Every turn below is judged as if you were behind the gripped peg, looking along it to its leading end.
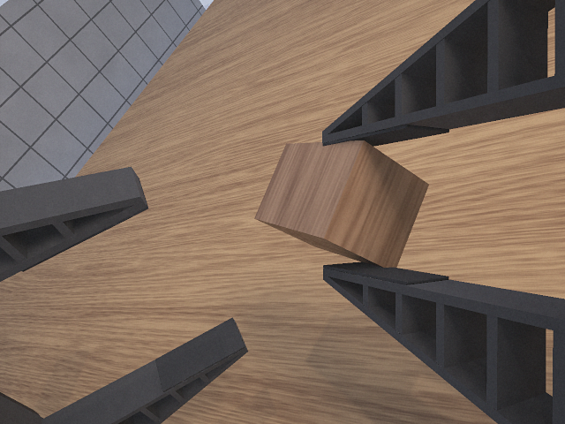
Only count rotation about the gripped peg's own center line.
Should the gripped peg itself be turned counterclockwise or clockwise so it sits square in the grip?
Counterclockwise

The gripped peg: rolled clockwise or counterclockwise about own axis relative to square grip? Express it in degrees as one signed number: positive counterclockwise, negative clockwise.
-23
